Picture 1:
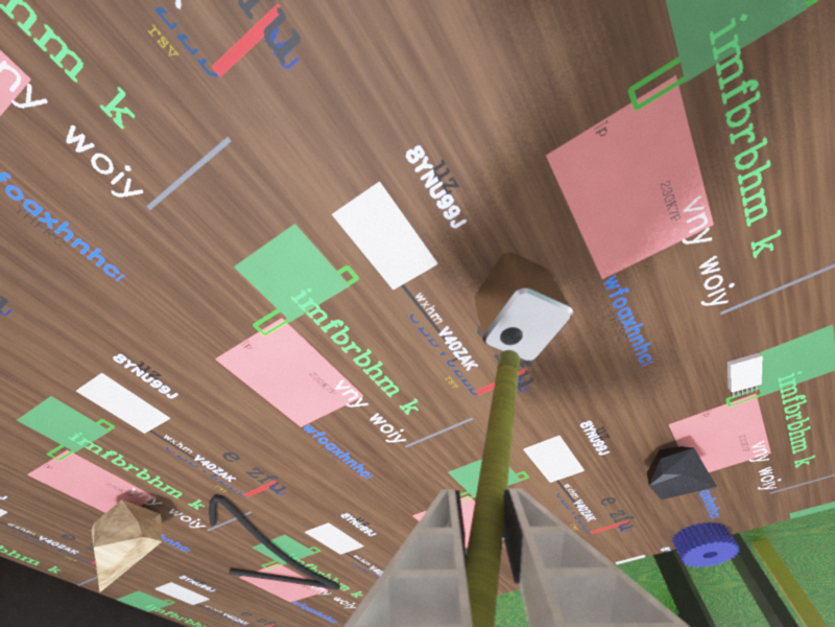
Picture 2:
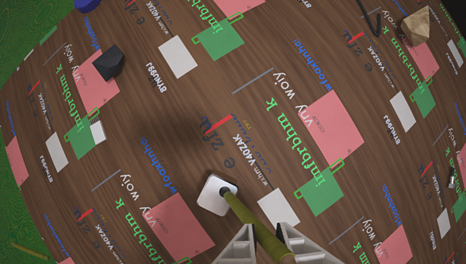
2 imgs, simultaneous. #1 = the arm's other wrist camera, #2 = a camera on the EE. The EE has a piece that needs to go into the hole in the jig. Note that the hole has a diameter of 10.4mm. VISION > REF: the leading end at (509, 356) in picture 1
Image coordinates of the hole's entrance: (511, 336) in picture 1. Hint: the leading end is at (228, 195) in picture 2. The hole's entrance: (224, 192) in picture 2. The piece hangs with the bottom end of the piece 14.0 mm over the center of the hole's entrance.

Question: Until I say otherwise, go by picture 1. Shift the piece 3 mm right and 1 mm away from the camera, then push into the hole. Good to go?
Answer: Not yet. Tilt the piece's back end 13 degrees right and 9 degrees away from the camera, pivoting on its leading end. Then make that move, and slide it straight in.
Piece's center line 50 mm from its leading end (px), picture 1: (497, 449)
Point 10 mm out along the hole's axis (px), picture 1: (515, 350)
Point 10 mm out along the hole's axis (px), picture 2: (224, 194)
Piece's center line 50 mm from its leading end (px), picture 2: (247, 218)
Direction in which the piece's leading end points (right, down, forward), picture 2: [-0.26, -0.01, 0.97]
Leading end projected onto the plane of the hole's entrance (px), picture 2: (228, 192)
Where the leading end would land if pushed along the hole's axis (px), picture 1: (503, 336)
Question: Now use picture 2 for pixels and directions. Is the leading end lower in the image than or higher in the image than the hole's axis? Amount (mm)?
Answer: 0 mm
